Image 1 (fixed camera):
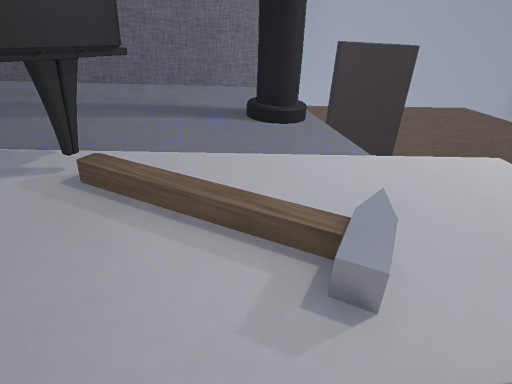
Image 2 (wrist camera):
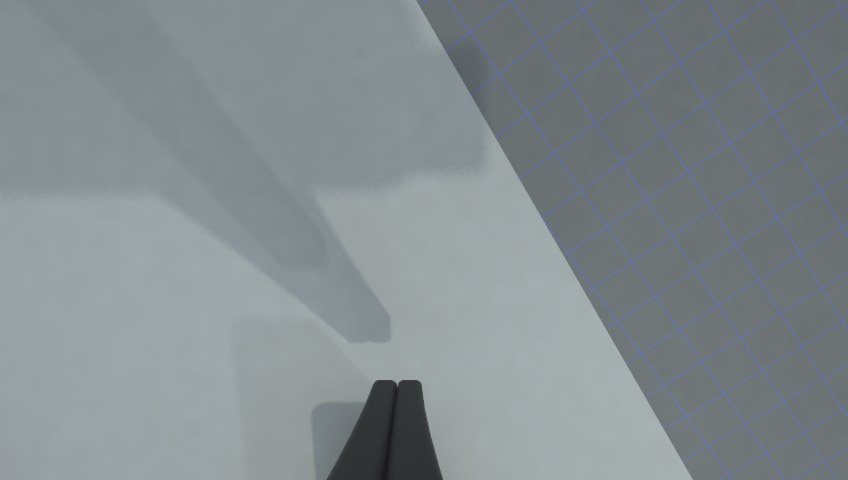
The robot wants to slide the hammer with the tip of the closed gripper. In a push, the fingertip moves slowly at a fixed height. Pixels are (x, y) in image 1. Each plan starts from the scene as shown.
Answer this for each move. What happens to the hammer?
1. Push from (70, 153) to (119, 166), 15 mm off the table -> It slides along with almost no turn.
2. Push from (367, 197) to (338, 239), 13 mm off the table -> It slides along with almost no turn.
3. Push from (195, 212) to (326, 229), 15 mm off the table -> It slides, and turns clockwise by about 15° (seen from above).
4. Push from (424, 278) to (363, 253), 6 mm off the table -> It slides along with almost no turn.
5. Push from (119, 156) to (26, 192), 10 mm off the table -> It slides, and turns counterclockwise by about 20° (seen from above).
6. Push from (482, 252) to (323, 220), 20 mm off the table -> It slides along with almost no turn.
